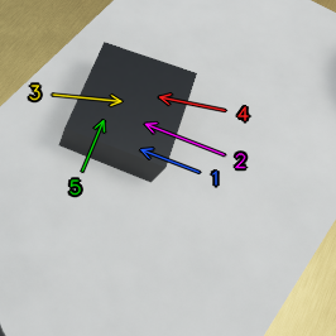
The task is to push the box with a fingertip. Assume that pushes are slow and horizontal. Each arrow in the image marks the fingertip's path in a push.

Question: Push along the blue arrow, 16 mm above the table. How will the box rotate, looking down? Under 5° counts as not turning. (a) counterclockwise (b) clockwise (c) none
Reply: b
